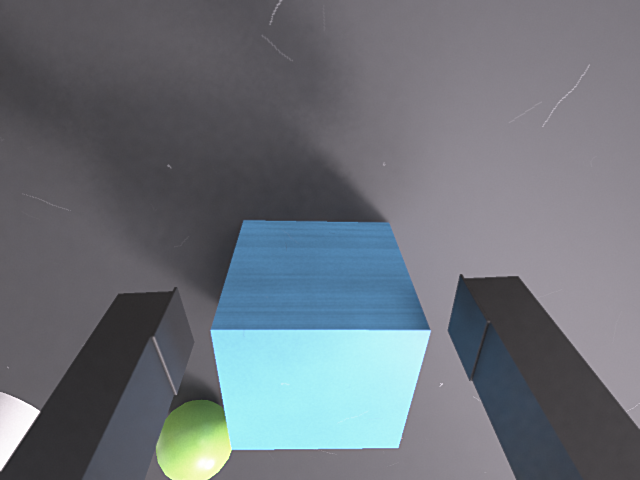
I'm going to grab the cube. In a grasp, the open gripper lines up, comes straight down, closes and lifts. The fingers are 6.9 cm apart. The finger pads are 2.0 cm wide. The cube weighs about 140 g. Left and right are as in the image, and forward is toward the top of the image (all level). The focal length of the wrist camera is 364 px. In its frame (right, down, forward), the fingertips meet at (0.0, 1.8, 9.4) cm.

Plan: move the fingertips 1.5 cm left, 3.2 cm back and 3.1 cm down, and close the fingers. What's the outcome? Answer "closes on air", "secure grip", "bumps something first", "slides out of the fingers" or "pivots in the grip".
bumps something first

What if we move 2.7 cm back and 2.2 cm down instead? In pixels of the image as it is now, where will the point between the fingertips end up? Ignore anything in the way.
(318, 323)
